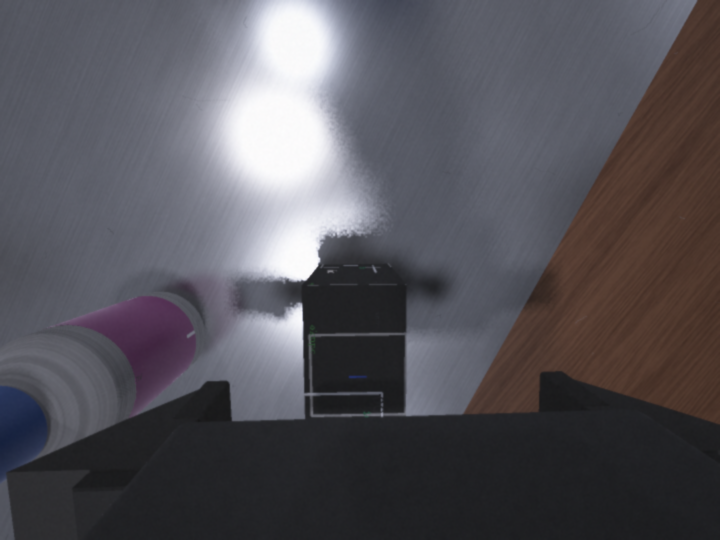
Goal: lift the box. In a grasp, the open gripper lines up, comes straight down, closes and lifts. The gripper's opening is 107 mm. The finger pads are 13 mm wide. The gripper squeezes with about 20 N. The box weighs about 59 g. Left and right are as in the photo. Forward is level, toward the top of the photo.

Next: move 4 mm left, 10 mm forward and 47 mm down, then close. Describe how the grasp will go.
It's held firmly, and lifts cleanly.
